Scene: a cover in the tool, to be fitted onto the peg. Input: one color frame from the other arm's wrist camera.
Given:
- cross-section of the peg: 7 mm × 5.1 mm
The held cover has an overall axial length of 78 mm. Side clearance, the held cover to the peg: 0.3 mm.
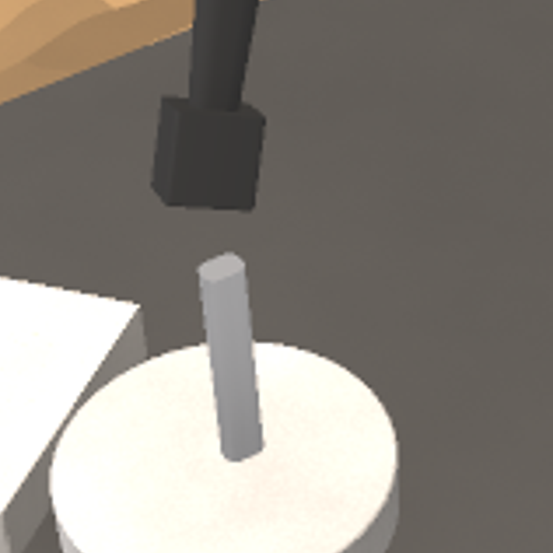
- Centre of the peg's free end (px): (221, 267)
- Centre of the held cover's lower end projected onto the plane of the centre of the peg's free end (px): (212, 290)
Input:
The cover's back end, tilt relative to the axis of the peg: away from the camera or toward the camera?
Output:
Away
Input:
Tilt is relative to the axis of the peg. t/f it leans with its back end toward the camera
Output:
false
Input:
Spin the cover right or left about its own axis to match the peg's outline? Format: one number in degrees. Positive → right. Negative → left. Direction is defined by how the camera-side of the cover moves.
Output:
15.3
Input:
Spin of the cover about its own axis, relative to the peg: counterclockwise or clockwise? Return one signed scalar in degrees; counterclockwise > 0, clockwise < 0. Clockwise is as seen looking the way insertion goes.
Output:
-15.3
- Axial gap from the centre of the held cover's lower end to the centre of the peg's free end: 0.0171 m
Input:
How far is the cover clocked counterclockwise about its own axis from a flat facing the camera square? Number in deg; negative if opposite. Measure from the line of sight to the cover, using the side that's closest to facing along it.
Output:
13.9
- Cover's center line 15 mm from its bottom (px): (214, 98)
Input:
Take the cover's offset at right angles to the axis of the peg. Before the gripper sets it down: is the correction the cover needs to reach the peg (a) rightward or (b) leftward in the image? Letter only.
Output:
a
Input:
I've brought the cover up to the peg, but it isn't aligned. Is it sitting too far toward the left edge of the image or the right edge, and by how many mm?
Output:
The left edge, 1.7 mm
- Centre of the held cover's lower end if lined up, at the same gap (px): (210, 177)
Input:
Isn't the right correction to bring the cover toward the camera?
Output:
No
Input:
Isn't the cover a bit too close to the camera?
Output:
Yes
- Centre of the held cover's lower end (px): (201, 199)
